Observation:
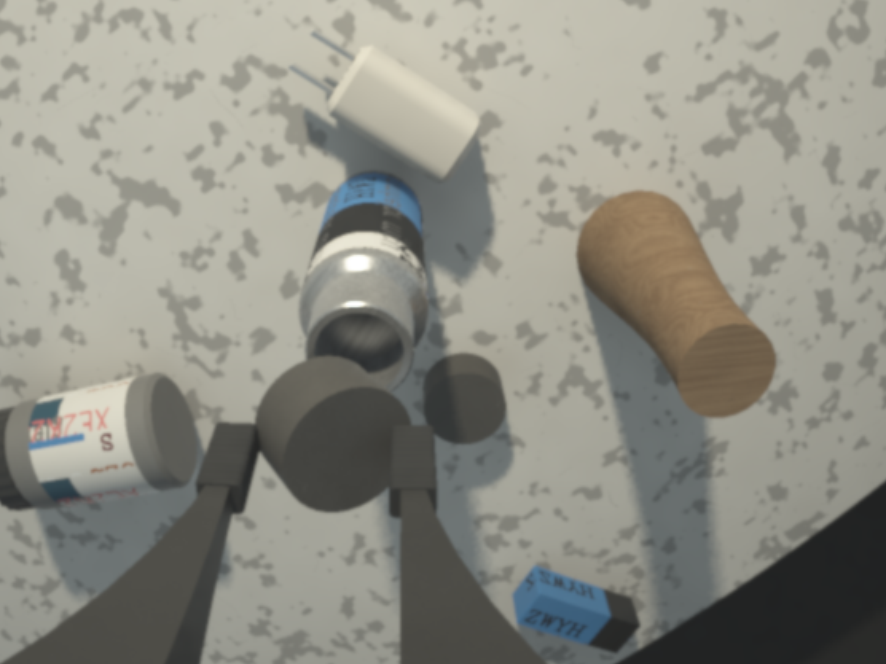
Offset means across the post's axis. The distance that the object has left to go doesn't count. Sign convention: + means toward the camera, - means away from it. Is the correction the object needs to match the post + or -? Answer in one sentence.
The correction is +.
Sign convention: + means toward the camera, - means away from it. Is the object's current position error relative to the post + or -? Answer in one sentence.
The error is -.
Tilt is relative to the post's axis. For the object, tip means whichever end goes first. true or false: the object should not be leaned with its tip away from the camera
true
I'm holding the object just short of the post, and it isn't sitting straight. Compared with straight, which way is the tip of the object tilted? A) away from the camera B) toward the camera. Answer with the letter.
A
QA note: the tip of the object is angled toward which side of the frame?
Left
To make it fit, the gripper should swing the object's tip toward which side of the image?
Right
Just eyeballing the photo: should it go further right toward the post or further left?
It should go further right.
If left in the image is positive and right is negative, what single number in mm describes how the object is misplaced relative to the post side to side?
+7.3 mm
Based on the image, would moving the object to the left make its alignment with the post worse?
Yes
